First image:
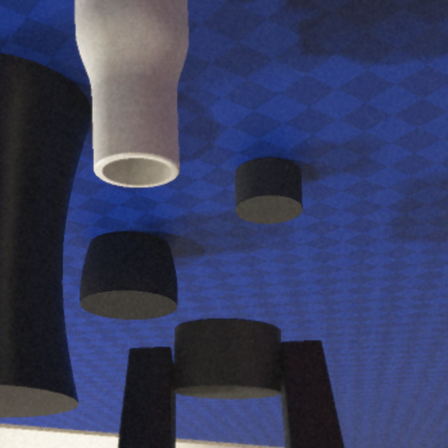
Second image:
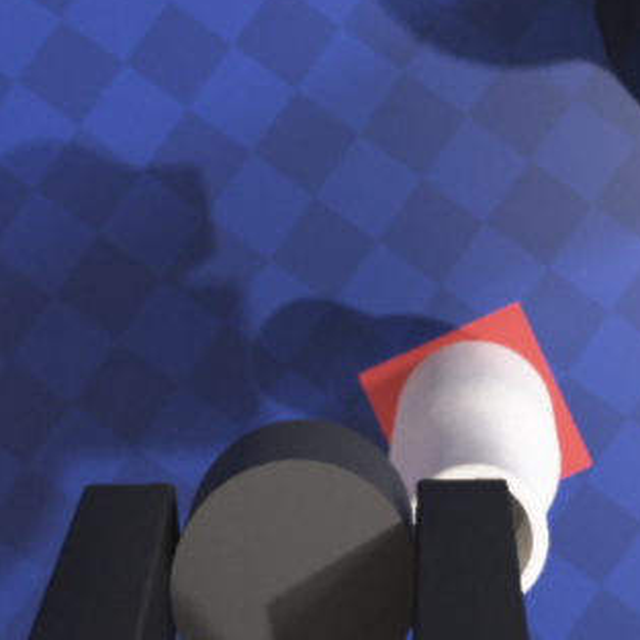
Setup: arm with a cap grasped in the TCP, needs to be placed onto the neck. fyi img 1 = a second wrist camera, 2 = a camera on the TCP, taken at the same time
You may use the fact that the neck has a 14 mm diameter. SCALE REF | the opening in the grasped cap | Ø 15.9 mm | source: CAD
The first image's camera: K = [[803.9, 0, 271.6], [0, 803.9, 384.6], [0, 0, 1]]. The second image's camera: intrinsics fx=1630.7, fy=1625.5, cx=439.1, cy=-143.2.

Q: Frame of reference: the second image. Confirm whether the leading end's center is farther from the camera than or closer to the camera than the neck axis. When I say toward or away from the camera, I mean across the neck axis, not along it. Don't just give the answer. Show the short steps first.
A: The second image: leading end at (301, 533), neck at (474, 539)
The first image: leading end at (228, 329), neck at (137, 172)
Let g be the gap along the axis, d the offset away from the second image's camera, and s the offset to the right in the second image
s ≈ -15.1 mm
In the second image it looks -0.3 mm out along the axis: 0.33 g + 0.94 d + 0.13 s = -0.3
In the first image it looks 26.2 mm out along the axis: 0.92 g - 0.38 d - 0.02 s = 26.2
Solving: g = 25.2 mm, d = -7.1 mm
Final answer: closer

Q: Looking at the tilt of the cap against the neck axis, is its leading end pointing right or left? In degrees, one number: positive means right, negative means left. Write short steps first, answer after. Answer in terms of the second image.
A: Leading end at (301, 533)
10 mm back along its center line: (295, 580)
If it were straight, that would be at (287, 580)
The difference has a component of 8.5 px right
At about 13.34 px/mm, that's 8.5 / 13.34 = 0.6 mm
Its tail end leans asin(0.6 / 10) = 3° that way, so its leading end points left
Final answer: -3
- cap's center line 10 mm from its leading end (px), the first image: (226, 386)
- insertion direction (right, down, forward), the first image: [-0.05, -0.99, 0.13]
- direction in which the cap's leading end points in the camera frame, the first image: [0.01, -0.99, 0.13]
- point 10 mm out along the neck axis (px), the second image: (474, 578)
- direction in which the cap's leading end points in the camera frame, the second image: [-0.04, 0.06, 1.00]
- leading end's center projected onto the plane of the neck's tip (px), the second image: (329, 441)
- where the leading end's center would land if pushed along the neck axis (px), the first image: (221, 190)
